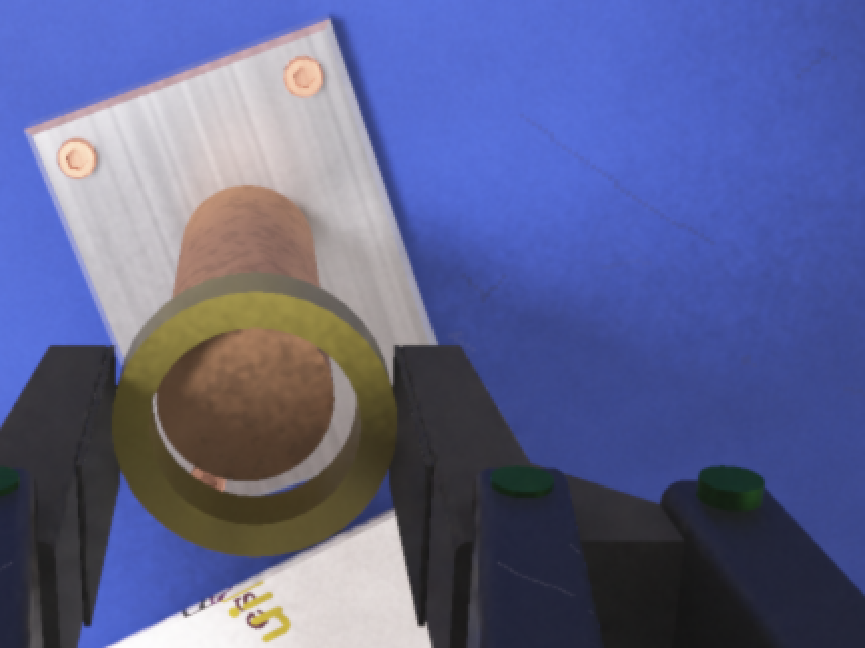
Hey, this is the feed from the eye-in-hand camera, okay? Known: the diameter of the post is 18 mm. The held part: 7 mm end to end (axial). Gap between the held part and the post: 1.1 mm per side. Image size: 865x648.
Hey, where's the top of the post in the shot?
(245, 400)
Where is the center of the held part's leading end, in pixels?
(254, 403)
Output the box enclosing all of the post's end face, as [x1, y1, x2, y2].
[155, 314, 334, 481]
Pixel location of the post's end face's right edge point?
(334, 400)
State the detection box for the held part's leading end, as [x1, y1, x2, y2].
[118, 271, 390, 525]
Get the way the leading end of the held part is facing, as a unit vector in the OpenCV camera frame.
[-0.01, -0.37, 0.93]
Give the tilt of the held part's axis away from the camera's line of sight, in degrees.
21°
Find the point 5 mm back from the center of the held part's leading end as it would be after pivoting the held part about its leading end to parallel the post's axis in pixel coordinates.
(254, 421)
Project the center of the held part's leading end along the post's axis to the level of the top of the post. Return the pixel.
(254, 398)
